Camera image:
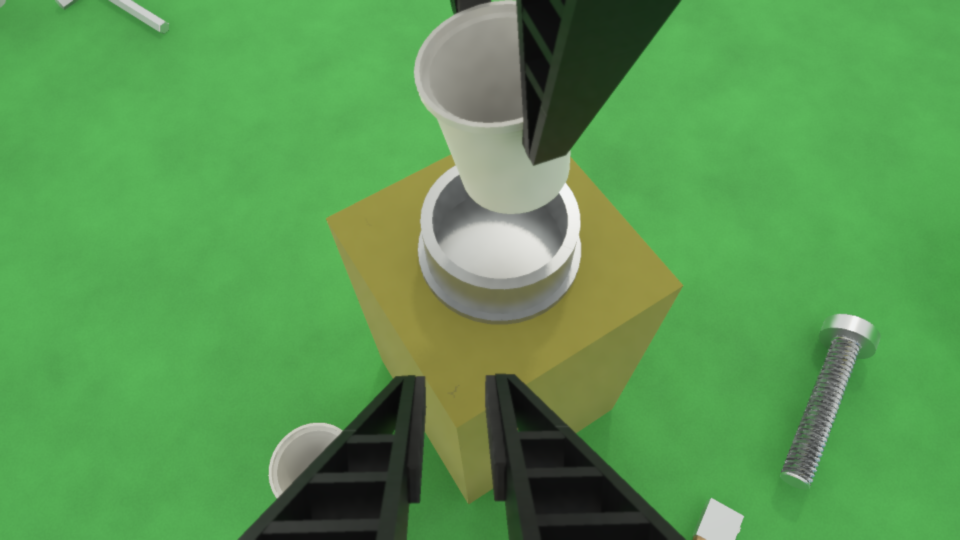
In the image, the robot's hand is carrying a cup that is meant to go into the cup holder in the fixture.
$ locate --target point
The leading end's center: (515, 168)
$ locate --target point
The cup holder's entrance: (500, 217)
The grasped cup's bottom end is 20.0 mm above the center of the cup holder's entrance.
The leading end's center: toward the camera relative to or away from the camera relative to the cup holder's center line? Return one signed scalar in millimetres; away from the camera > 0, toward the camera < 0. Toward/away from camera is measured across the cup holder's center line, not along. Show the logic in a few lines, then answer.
Leading end at (515, 168), cup holder at (500, 217)
Gap along the axis ≈ 20.0 mm
Pushed straight in, it lands at (512, 214)
Its miss has a component of 4.4 px away from the camera
Scale that way ≈ 3.21 px/mm
Offset = 4.4 / 3.21 = 1.4 mm
Answer: 1.4
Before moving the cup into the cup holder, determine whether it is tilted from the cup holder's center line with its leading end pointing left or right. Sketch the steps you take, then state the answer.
Leading end at (515, 168)
30 mm back along its center line: (500, 77)
If it were straight, that would be at (520, 76)
The difference has a component of 20.0 px left
At about 5.05 px/mm, that's 20.0 / 5.05 = 4.0 mm
Its upper end leans asin(4.0 / 30) = 8° that way, so its leading end points right
Answer: Right
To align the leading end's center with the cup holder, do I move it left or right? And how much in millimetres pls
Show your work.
Leading end at (515, 168), cup holder at (500, 217)
Gap along the axis ≈ 20.0 mm
Pushed straight in, it lands at (512, 214)
Its miss has a component of 11.9 px right
Scale that way ≈ 3.8 px/mm
Offset = 11.9 / 3.8 = 3.1 mm
Answer: Left, 3.1 mm
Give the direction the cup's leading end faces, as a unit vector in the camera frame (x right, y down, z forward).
[0.14, 0.47, 0.87]
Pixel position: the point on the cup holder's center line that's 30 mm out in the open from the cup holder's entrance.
(502, 145)
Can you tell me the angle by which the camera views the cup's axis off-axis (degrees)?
37 deg
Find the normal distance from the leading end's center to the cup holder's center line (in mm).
3.4 mm
